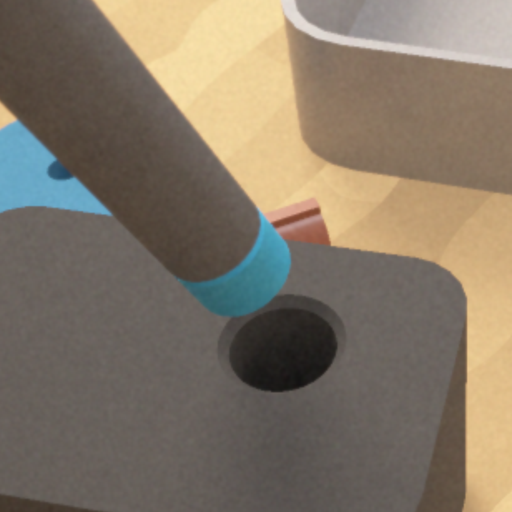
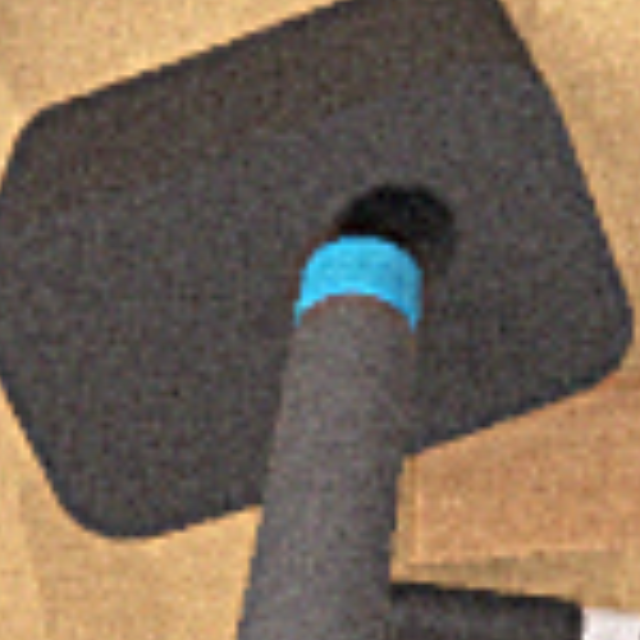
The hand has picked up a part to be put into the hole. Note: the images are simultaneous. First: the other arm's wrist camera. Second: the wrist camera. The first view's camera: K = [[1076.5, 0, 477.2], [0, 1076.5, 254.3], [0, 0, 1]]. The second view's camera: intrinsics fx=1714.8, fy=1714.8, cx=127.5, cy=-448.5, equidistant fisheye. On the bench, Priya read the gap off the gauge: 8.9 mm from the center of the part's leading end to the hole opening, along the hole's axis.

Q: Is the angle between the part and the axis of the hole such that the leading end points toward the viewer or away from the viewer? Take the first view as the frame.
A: away
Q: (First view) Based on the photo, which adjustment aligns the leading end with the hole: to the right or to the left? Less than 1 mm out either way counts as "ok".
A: right
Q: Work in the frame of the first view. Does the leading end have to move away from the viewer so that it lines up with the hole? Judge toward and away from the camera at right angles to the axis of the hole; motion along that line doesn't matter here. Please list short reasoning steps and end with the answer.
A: The first view: leading end at (246, 276), hole at (282, 342)
The second view: leading end at (363, 275), hole at (399, 247)
Let g be the gap along the axis, d the offset away from the first view's camera, and s the offset to the right in the first view
s ≈ -2.5 mm
In the first view it looks 8.6 mm out along the axis: 0.64 g + 0.77 d + 0.01 s = 8.6
In the second view it looks 2.2 mm out along the axis: 0.41 g - 0.74 d - 0.53 s = 2.2
Solving: g = 8.9 mm, d = 3.8 mm
Final answer: no
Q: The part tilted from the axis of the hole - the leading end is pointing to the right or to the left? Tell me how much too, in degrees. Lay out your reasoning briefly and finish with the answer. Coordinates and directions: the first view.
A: Leading end at (246, 276)
30 mm back along its center line: (109, 121)
If it were straight, that would be at (203, 71)
The difference has a component of 101.5 px to the left
At about 10.58 px/mm, that's 101.5 / 10.58 = 9.6 mm
Its rear end leans asin(9.6 / 30) = 19° that way, so its leading end points to the right
Final answer: 19° right
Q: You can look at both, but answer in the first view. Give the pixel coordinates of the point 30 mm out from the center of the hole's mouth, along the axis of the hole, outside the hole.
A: (246, 158)
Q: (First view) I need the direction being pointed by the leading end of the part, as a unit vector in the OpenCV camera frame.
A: [0.27, 0.51, 0.82]
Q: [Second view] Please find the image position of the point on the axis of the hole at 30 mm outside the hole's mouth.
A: (425, 373)
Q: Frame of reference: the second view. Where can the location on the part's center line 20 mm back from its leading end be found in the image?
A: (343, 413)
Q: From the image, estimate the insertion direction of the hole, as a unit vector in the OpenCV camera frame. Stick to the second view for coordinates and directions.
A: [0.07, -0.01, 1.00]
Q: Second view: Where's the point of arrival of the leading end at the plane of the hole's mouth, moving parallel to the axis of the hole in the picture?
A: (358, 242)
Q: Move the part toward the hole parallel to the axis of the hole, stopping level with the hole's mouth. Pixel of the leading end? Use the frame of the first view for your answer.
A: (257, 323)
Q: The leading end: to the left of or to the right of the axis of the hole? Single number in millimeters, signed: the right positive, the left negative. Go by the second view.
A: -4.3
